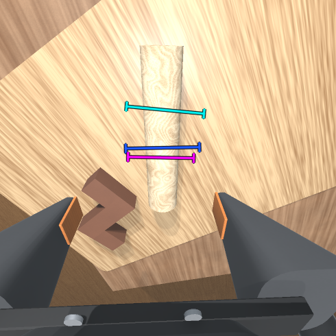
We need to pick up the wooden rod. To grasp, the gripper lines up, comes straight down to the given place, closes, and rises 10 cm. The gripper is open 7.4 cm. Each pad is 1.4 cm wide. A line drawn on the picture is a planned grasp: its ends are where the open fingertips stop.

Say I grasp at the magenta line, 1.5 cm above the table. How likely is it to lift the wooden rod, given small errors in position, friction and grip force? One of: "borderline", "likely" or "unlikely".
likely
